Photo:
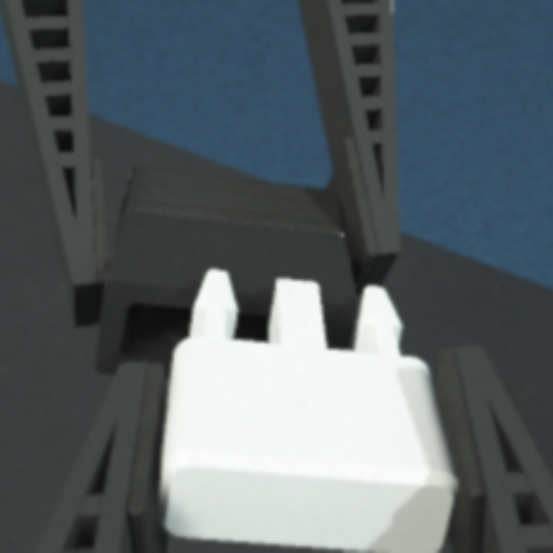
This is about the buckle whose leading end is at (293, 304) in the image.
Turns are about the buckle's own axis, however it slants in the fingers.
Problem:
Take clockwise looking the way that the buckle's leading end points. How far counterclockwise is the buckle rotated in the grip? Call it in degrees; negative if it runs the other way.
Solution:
-11
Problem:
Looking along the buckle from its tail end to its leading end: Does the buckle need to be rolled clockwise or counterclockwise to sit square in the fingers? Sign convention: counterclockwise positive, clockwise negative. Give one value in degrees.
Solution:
11
